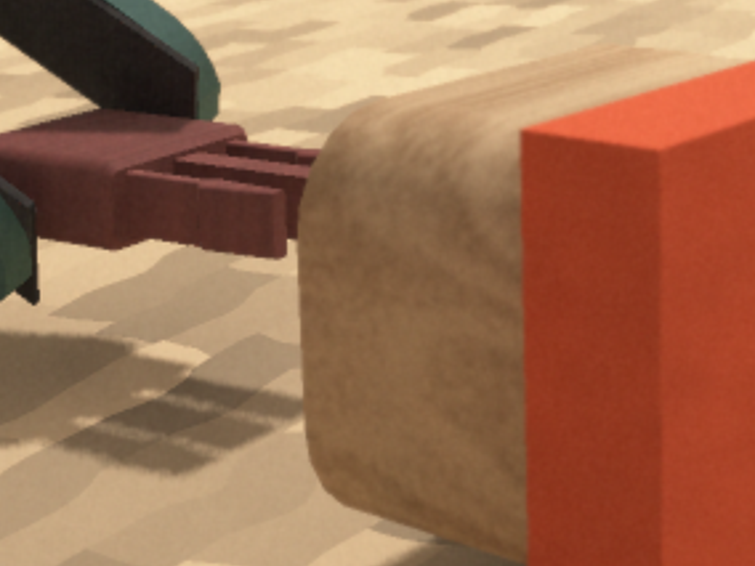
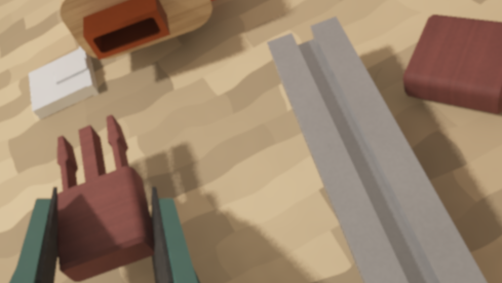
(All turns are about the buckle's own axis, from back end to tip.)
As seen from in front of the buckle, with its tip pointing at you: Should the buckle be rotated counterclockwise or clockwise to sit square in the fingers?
counterclockwise
